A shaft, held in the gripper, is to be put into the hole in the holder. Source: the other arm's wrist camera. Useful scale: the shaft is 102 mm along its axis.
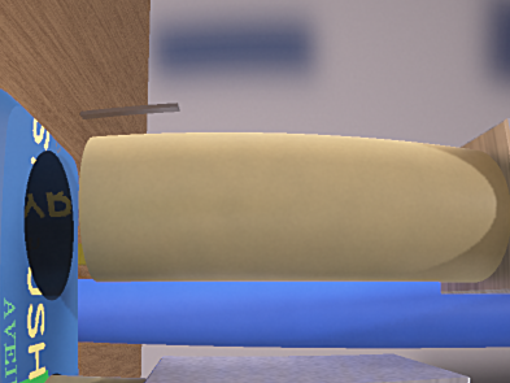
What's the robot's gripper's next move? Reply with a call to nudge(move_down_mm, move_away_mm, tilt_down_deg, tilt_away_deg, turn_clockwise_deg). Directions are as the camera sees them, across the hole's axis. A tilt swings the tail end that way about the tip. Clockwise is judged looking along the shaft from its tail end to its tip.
nudge(2.1, -1.9, 0, -1, 0)
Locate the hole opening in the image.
[52, 225]
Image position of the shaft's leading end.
[97, 209]
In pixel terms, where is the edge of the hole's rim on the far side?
[73, 223]
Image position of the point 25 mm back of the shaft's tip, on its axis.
[268, 207]
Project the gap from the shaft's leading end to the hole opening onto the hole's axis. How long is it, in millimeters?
6 mm
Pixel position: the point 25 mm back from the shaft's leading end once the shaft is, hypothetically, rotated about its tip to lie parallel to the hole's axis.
[268, 207]
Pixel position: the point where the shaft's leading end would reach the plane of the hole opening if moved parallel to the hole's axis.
[56, 211]
